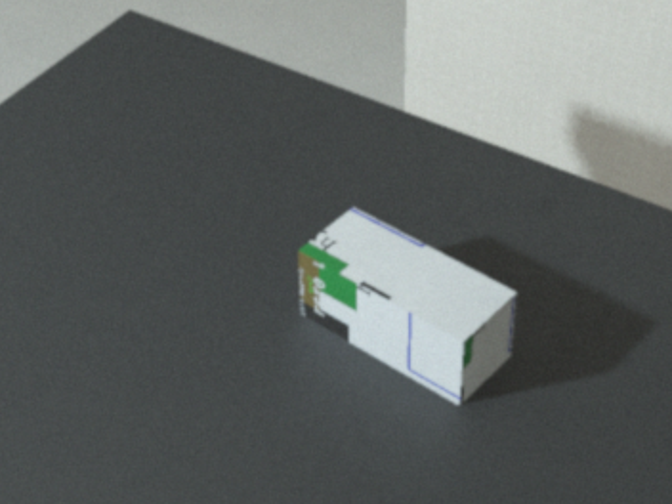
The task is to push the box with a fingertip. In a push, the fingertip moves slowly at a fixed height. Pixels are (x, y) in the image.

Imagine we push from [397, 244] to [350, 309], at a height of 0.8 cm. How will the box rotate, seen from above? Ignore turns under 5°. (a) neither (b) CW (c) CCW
c
